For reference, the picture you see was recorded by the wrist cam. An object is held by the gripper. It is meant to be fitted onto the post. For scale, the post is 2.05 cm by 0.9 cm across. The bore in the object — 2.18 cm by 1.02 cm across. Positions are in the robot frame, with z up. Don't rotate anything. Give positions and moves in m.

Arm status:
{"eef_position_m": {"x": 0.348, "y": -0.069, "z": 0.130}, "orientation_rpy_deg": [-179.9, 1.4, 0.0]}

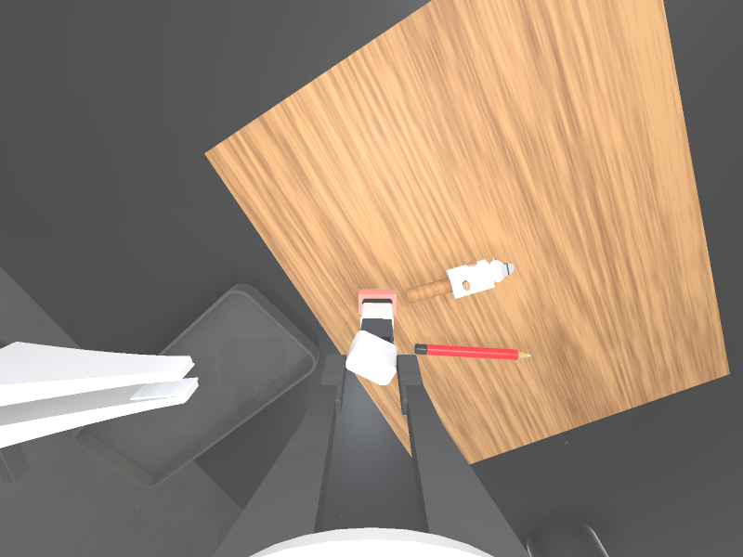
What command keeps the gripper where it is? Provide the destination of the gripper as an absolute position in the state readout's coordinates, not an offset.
{"x": 0.348, "y": -0.069, "z": 0.130}
